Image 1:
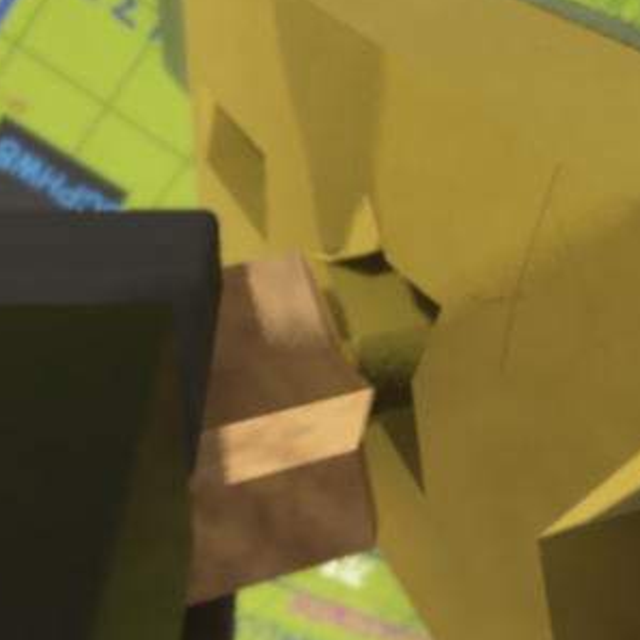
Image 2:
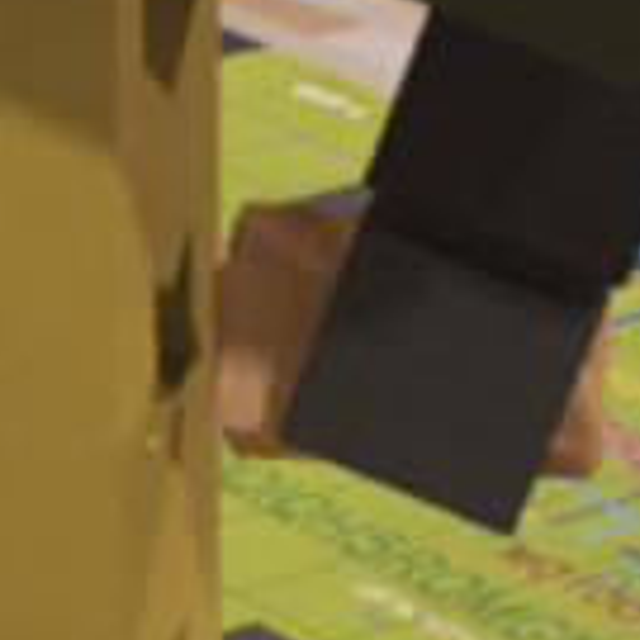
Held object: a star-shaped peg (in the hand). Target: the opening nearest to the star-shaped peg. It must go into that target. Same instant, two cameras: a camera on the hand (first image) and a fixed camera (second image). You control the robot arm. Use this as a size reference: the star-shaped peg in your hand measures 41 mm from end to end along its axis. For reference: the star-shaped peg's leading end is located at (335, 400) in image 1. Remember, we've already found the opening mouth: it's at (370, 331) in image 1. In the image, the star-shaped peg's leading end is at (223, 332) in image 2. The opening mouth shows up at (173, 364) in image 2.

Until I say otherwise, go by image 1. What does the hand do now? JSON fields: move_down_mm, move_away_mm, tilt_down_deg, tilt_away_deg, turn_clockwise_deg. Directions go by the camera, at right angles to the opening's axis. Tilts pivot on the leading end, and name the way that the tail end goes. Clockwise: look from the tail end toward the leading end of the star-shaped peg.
{"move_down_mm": -5.9, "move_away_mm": -2.0, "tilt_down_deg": -2, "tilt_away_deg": -2, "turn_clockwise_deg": 3}
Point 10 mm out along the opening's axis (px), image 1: (271, 350)
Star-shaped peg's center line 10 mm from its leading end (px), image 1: (237, 425)
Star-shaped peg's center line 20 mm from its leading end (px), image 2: (406, 344)
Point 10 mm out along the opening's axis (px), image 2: (264, 371)
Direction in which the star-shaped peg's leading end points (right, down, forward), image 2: [-0.97, -0.05, 0.26]
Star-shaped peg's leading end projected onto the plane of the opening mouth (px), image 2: (185, 329)
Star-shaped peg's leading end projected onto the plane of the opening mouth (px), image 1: (375, 391)
